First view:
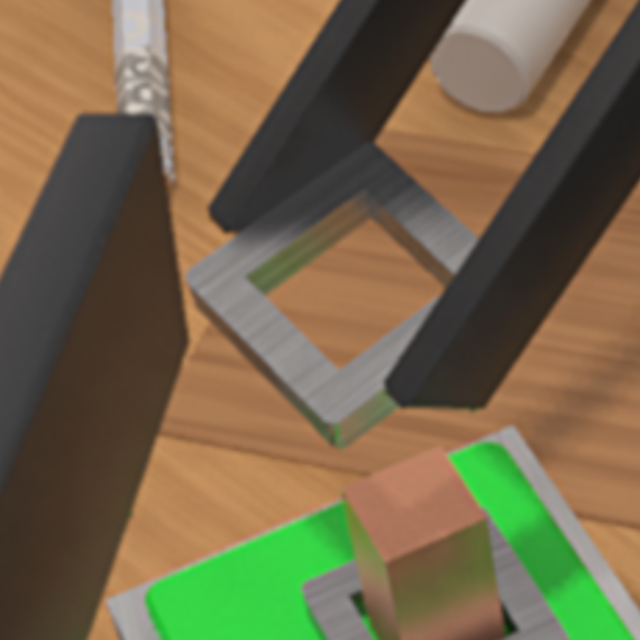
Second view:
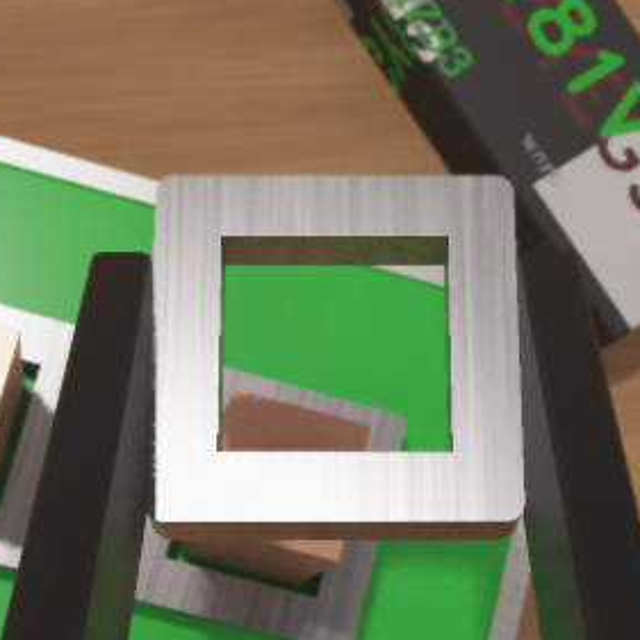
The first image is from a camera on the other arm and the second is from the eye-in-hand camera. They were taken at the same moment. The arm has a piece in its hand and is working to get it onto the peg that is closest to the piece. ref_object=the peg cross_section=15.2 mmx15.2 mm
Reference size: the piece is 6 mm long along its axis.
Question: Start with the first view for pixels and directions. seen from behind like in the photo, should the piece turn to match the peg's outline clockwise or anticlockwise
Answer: clockwise
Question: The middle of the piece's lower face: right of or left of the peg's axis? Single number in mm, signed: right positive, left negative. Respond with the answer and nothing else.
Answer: -2.2
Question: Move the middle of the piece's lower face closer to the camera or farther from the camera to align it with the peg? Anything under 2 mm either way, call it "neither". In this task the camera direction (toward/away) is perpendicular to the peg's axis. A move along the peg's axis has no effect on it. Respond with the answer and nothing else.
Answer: farther
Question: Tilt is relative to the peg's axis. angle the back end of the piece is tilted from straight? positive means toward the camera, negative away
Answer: +12°
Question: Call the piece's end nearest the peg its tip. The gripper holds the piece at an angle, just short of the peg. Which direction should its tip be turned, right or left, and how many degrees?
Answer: Left, 2 degrees
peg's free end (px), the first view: [413, 502]
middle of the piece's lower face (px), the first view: [359, 306]
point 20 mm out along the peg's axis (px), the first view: [395, 404]
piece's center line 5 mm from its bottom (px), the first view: [353, 284]
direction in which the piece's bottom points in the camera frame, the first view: [0.01, 0.56, 0.83]
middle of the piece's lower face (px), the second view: [334, 368]
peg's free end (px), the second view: [287, 474]
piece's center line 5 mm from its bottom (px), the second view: [334, 348]
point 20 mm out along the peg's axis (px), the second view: [313, 446]
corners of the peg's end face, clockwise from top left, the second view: [236, 388], [371, 426], [338, 561], [200, 524]
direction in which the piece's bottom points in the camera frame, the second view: [0.00, 0.33, 0.94]
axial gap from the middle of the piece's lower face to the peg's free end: 42.0 mm
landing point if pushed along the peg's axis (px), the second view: [274, 443]
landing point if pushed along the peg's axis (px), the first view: [400, 521]
